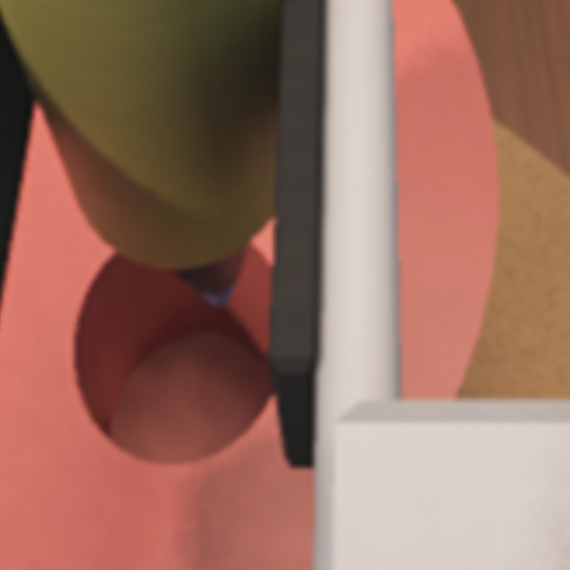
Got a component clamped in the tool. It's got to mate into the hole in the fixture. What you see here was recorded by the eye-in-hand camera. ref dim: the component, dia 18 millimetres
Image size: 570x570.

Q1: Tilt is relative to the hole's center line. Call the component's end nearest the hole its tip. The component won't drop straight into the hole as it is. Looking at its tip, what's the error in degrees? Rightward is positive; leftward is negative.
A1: +2°

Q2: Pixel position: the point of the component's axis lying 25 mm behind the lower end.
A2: [199, 201]

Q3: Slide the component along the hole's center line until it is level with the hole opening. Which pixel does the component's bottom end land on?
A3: [222, 316]

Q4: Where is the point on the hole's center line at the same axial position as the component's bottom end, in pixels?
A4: [178, 314]

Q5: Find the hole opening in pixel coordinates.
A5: [181, 334]

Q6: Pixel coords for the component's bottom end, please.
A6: [220, 295]

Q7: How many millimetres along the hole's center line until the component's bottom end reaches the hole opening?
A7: Hard to tell when looking along the axis: about 0 to 17 mm. A look from the side would settle it.

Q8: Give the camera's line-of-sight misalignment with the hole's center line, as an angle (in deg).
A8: 15

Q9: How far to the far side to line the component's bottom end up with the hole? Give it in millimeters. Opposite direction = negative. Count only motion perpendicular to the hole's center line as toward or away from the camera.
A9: -0.6

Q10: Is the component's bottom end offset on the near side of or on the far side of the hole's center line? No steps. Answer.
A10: far side

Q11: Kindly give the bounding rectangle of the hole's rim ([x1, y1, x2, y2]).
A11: [73, 217, 288, 465]

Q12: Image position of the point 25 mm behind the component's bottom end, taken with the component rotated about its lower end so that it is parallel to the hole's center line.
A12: [211, 201]
